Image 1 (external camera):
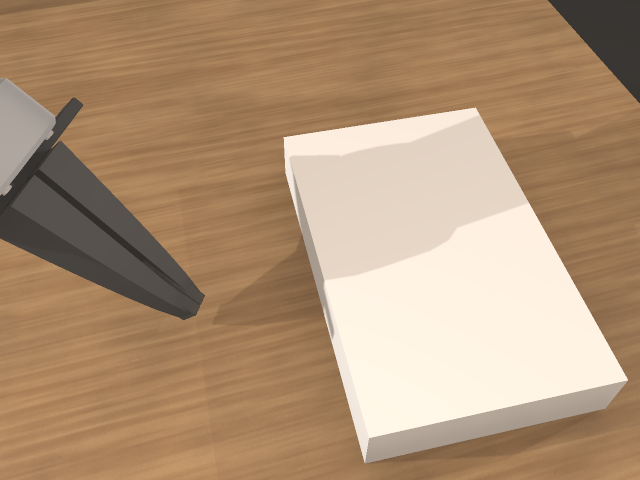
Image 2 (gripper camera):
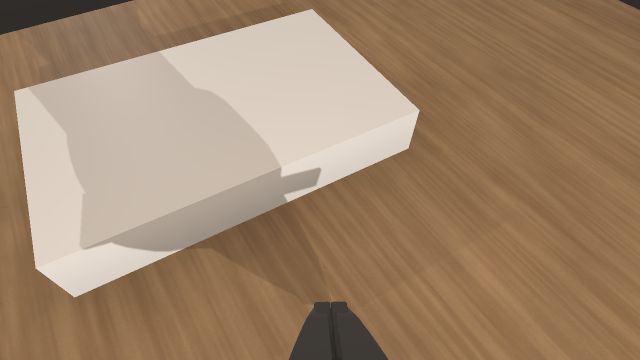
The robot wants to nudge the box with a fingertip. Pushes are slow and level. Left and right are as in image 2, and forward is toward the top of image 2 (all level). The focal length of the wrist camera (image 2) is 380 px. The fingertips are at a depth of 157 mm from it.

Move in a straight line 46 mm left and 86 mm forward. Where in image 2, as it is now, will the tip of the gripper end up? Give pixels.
(245, 157)

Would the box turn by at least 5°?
No.
